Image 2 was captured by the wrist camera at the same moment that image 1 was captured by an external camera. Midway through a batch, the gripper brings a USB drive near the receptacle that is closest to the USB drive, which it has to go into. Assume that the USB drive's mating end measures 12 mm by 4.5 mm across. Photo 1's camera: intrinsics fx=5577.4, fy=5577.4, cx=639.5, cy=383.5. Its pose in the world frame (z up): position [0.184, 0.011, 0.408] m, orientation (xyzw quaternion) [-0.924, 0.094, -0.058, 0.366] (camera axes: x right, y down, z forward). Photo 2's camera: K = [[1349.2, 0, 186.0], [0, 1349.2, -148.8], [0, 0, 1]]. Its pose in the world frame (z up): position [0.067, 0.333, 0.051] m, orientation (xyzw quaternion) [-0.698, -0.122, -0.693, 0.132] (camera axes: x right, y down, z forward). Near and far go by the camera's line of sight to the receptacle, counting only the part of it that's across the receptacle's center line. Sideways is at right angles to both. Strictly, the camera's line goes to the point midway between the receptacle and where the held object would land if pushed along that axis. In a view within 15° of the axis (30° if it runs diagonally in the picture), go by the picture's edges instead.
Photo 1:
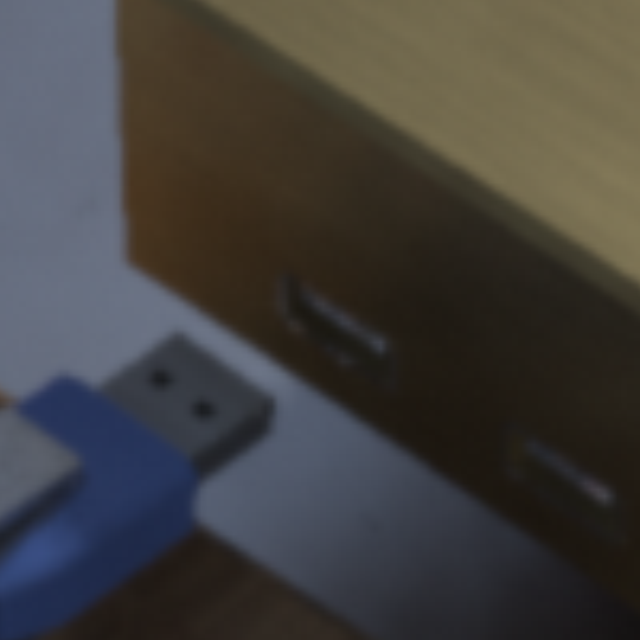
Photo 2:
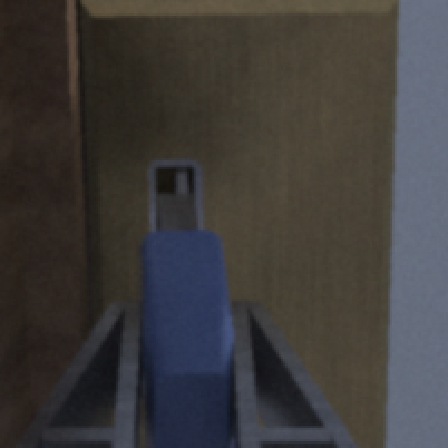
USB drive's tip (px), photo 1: (226, 380)
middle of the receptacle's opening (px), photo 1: (337, 331)
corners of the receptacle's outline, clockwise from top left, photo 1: (286, 276), (389, 346), (389, 386), (286, 316)
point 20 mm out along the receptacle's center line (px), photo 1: (181, 452)
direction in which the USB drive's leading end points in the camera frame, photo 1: [0.66, -0.49, 0.57]
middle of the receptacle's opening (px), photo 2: (175, 209)
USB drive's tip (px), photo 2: (176, 237)
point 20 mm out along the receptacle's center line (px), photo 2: (174, 301)
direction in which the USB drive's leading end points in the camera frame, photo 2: [-0.05, -0.27, 0.96]
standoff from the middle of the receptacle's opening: 11 mm
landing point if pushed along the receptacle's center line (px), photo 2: (177, 189)
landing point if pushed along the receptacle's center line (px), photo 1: (313, 313)
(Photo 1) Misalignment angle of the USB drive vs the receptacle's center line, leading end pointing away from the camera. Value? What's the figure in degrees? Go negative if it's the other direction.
+2
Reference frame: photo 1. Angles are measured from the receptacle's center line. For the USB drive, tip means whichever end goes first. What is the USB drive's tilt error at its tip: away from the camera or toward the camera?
The tip is off by 2° away from the camera.
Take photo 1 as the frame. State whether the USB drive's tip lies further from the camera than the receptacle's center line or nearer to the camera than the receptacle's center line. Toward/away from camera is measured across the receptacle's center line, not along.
further
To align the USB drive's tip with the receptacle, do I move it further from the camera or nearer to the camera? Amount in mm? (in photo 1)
nearer, 1 mm
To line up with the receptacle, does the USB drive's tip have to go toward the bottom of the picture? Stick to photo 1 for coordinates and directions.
yes
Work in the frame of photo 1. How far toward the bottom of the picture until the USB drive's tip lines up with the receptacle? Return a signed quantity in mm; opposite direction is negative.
+3
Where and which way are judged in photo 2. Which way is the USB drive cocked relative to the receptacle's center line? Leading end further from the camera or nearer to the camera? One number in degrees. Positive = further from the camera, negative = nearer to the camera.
0
